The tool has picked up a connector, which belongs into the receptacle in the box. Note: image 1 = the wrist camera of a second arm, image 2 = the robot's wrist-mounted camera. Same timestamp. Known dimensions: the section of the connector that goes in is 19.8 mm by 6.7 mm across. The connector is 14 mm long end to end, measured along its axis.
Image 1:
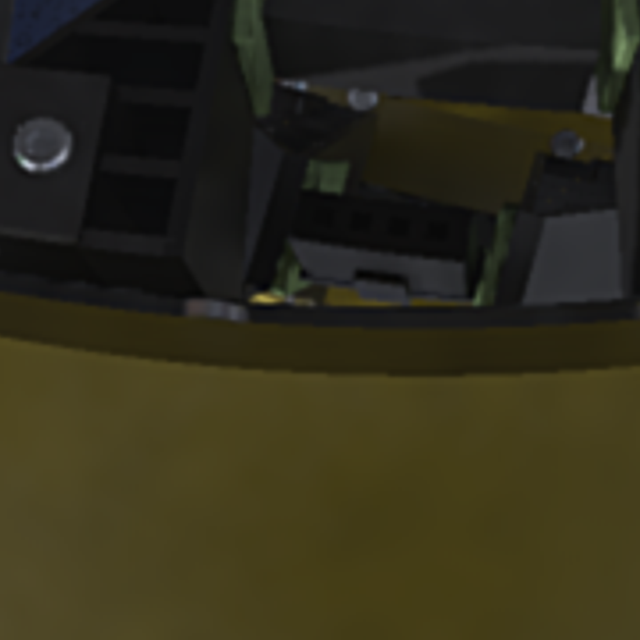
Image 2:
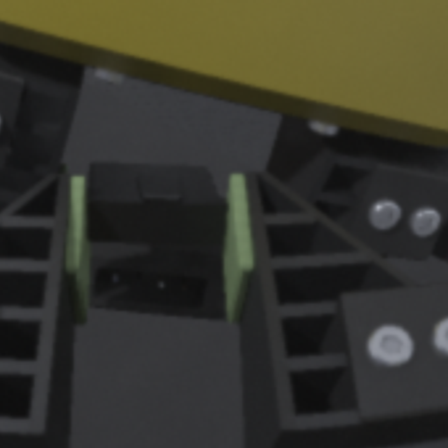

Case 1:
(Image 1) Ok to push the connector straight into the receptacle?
Not yet. Tilt the connector's tail end 5.9° left, pivoting on its leading end. Twist it 2.2° clockwise, as seen from its tail end. Shift the connector 6.6 mm right and 21.9 mm farther from the camera. Then slide it straight in.
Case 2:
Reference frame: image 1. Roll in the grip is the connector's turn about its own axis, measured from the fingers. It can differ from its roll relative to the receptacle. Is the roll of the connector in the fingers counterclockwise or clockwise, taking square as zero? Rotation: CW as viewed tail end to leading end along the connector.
Clockwise
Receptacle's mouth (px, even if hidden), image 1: (441, 54)
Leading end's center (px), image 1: (379, 224)
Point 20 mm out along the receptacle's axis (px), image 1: (436, 128)
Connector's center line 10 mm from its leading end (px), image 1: (389, 256)
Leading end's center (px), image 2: (147, 181)
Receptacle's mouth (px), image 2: (150, 288)
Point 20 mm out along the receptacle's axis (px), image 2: (150, 358)
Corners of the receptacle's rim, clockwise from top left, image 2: (96, 266), (208, 278), (201, 308), (92, 297)
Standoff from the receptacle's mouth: 1.4 mm
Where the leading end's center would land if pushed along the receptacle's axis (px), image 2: (147, 177)
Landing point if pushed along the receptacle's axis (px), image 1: (379, 220)
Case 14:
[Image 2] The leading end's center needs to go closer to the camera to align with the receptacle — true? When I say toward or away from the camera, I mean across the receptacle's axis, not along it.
No
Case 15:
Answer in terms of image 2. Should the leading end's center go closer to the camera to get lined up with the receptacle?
No
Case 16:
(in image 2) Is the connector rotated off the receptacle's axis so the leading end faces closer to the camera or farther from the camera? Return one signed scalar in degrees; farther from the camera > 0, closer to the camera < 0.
-0.4
